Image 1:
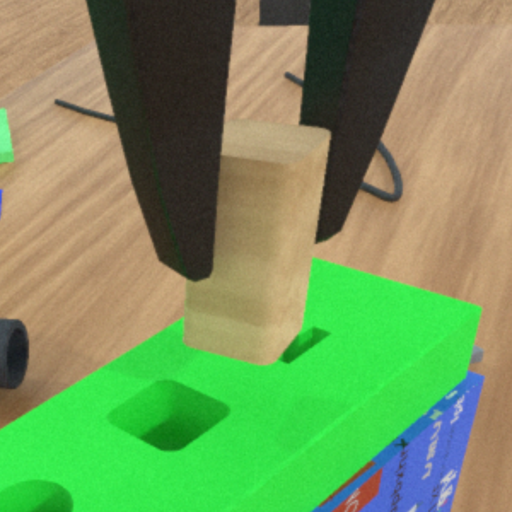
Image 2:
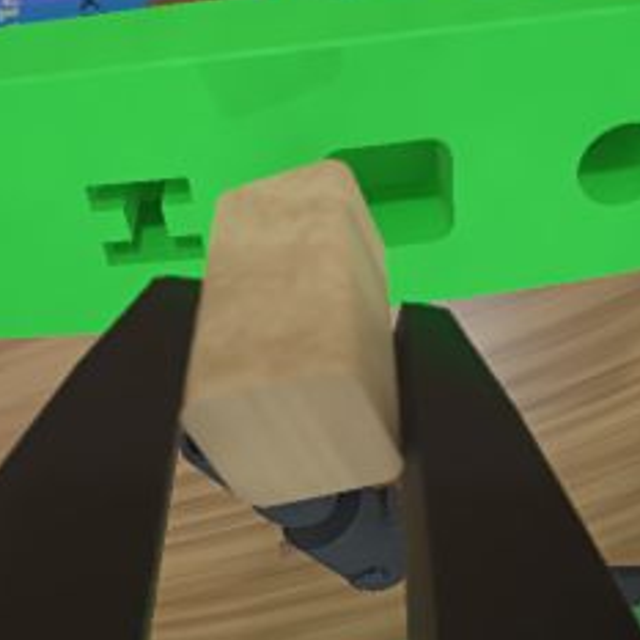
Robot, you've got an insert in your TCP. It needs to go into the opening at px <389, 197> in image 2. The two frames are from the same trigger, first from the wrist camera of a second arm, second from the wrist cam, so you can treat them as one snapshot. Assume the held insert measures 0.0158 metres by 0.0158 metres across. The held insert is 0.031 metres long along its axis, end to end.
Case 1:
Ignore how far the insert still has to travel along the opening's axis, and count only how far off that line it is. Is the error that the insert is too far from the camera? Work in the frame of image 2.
No
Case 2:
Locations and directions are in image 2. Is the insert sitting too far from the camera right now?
No
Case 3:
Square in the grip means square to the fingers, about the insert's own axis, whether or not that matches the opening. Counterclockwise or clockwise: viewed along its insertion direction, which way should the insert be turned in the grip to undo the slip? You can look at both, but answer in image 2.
It should be turned clockwise in the grip.
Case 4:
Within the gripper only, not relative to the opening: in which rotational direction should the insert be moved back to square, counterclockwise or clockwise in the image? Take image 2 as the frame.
Clockwise
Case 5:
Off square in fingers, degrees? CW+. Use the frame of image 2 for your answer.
-29°
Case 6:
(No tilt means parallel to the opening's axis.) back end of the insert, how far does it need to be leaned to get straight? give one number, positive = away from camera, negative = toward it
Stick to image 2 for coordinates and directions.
+2°
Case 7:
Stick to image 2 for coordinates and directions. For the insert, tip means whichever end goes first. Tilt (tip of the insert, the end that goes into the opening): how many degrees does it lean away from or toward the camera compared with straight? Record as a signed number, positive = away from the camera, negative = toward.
2°
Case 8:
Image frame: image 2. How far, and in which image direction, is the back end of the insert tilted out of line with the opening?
3° to the left
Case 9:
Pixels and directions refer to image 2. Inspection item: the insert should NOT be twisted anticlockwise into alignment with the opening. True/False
True
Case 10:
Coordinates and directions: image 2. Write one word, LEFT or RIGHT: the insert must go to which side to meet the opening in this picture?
RIGHT
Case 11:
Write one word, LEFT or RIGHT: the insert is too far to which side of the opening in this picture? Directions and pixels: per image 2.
LEFT
